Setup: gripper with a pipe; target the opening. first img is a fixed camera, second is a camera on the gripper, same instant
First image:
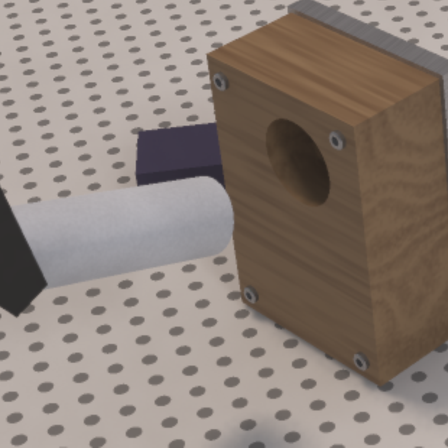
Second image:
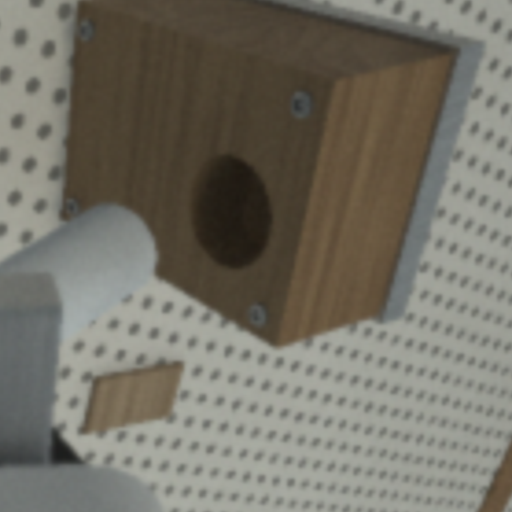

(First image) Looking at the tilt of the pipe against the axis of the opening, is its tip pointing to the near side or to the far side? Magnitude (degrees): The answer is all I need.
14° to the far side
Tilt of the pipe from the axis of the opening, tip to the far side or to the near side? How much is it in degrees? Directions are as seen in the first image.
14° to the far side
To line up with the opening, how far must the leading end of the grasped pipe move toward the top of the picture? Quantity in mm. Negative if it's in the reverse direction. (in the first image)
0
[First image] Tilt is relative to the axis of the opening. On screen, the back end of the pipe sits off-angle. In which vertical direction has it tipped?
Up
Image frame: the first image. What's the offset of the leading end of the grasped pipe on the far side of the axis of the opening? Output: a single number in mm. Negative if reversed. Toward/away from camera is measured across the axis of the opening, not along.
-1
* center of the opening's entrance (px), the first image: (297, 162)
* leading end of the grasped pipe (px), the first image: (206, 215)
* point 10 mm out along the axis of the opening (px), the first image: (265, 180)
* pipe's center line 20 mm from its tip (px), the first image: (136, 228)
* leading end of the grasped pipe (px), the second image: (114, 249)
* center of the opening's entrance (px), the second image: (228, 212)
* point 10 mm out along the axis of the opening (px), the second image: (188, 223)
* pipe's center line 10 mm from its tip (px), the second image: (84, 268)
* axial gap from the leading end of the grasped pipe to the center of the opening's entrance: 28 mm
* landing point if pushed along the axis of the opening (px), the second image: (228, 218)
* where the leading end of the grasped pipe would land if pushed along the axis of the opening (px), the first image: (300, 163)
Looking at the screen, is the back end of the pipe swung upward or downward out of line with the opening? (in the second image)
downward
